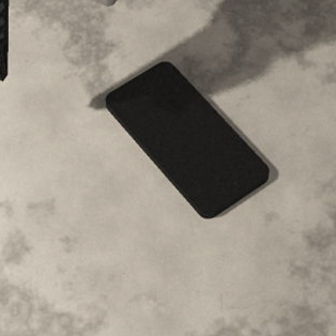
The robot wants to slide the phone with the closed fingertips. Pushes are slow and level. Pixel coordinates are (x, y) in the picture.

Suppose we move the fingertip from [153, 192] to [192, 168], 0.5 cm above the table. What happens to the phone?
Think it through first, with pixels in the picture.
In the picture, it goes mostly right.
The center of mass is at [185, 137].
The push's line passes below the center of mass.
Pushing right, below the center of mass, turns it counterclockwise.
Answer: It slides, and turns counterclockwise by about 15° (seen from above).
